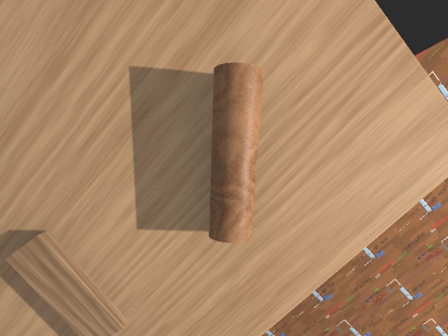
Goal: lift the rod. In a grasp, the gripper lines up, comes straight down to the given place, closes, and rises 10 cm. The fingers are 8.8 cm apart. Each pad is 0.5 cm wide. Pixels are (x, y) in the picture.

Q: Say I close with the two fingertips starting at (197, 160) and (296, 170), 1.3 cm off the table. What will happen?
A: It's held firmly, and lifts cleanly.
